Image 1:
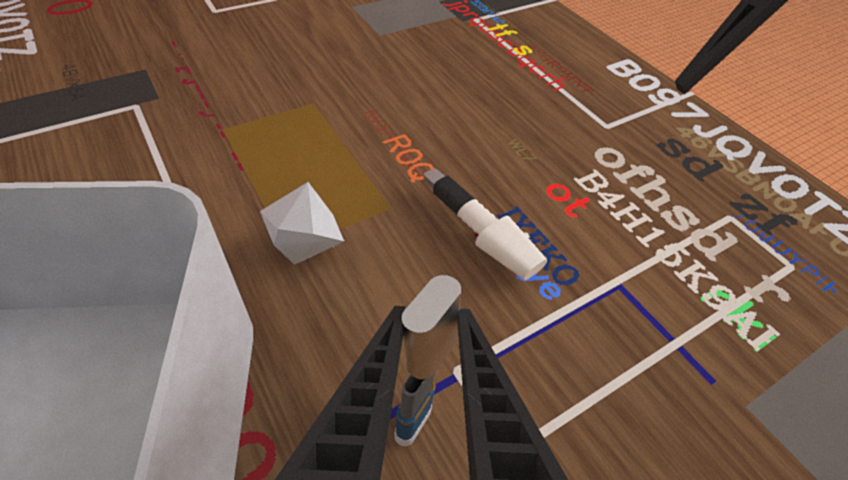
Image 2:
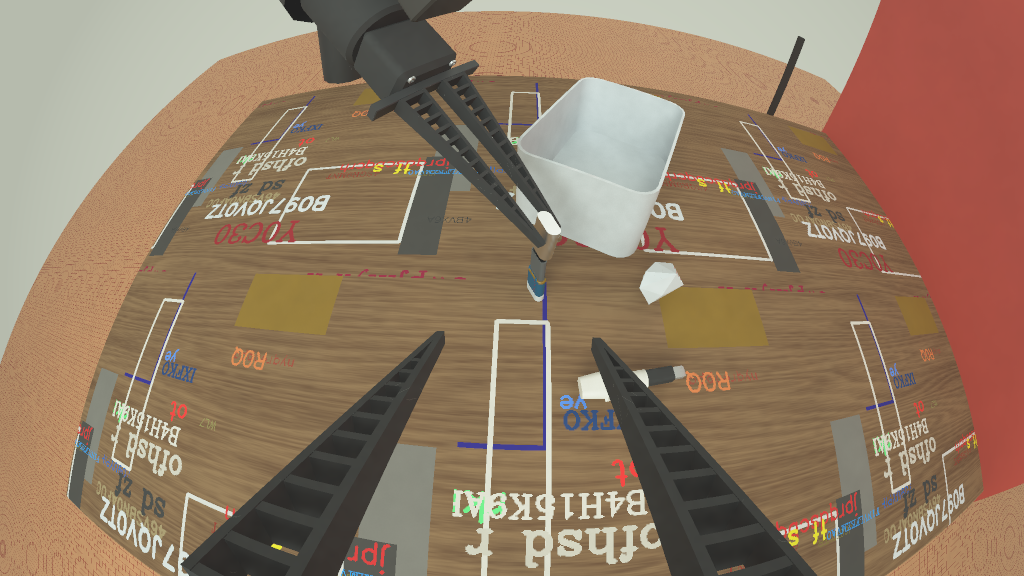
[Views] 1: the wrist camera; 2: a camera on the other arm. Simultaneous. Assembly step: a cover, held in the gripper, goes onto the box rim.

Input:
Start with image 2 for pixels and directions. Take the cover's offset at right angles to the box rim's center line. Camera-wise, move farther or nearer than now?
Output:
Farther
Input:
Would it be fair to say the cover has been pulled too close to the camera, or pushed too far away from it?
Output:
pulled
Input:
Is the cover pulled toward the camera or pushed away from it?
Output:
pulled
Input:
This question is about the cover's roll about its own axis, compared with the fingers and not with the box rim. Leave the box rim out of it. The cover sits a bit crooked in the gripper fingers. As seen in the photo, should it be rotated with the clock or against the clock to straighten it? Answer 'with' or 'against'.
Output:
against
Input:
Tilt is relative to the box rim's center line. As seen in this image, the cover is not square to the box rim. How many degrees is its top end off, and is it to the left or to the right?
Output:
7 degrees, to the right
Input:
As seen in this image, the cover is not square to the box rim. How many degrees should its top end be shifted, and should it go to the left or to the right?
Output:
7 degrees, to the left
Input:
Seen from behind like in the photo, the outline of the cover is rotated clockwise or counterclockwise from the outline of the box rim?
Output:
clockwise
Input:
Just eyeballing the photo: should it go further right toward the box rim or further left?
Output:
It should go further left.
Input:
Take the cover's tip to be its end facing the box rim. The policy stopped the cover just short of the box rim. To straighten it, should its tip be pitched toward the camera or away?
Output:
Its tip should be pitched away from the camera.
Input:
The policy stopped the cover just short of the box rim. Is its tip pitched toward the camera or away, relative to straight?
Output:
Its tip is pitched toward the camera.
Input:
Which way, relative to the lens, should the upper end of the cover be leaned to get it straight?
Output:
Toward the lens
